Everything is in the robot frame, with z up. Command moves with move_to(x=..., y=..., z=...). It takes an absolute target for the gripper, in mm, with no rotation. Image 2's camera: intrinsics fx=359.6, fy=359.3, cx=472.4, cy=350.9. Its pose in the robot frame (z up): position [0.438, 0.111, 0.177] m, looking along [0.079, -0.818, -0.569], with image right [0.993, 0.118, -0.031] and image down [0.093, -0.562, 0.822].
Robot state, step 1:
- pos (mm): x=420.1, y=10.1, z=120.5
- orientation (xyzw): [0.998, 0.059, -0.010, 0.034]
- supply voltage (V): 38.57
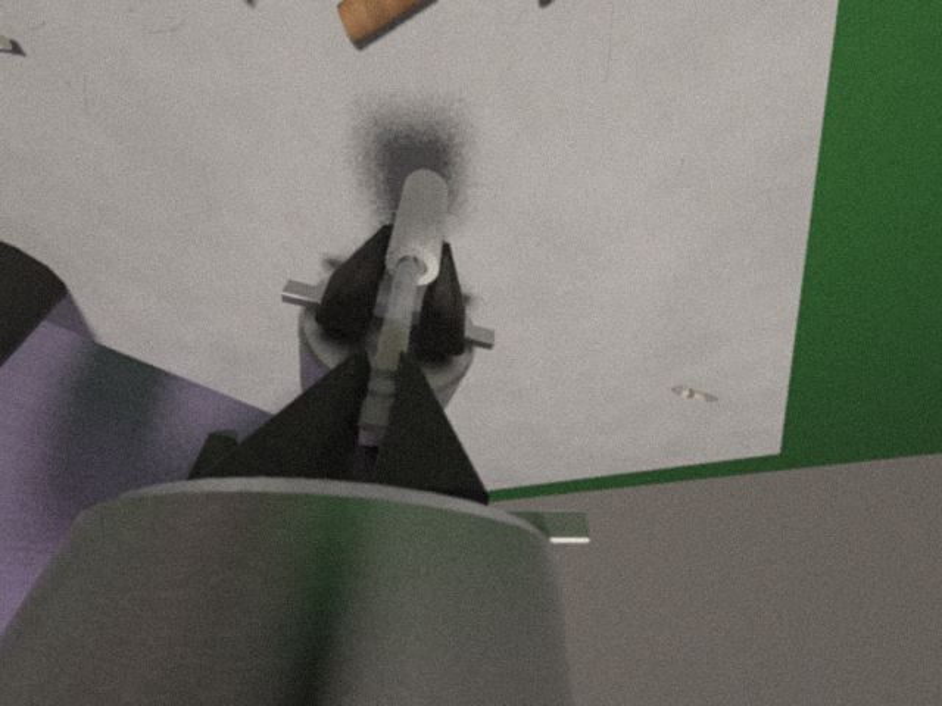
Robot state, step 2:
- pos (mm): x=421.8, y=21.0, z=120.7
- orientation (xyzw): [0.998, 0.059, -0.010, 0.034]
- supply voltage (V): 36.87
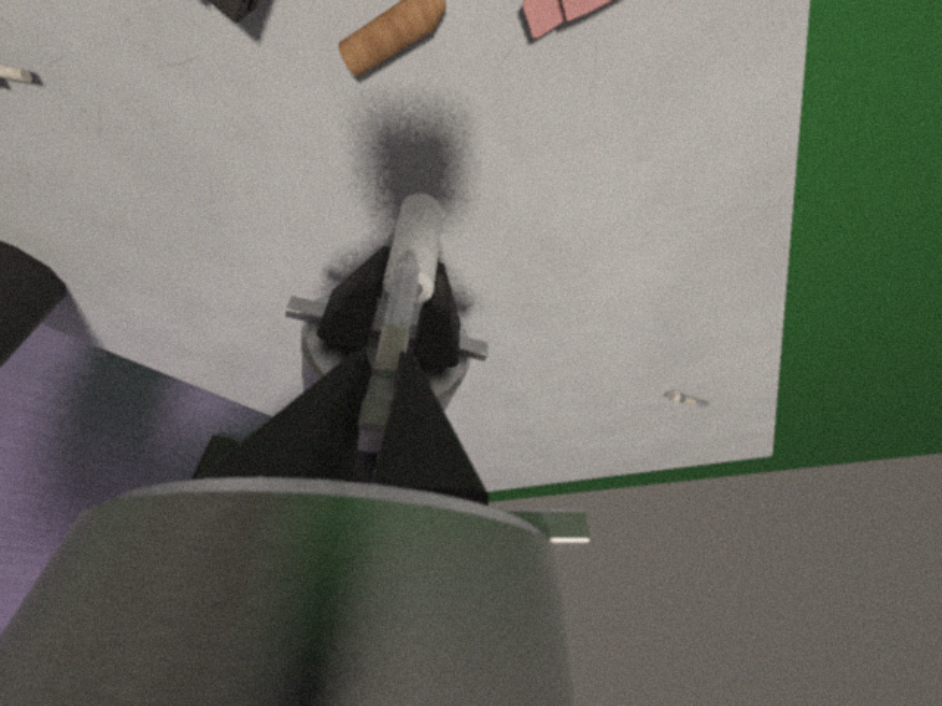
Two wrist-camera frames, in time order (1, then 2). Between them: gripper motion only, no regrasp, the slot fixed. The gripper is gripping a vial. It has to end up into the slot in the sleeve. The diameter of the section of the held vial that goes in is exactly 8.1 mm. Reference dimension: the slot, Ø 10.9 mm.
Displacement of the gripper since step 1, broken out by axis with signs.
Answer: x=1.7, y=10.9, z=0.2

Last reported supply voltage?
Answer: 36.87 V

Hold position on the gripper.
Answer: move_to(x=421.8, y=21.0, z=120.7)
